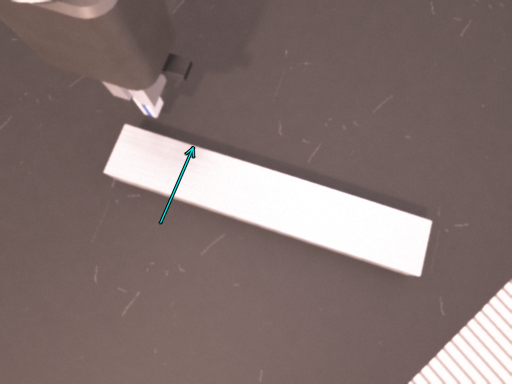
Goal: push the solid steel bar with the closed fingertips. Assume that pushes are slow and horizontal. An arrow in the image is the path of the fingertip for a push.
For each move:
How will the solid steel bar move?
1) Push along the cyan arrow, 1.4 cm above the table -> It slides, and turns clockwise by about 20° (seen from above).
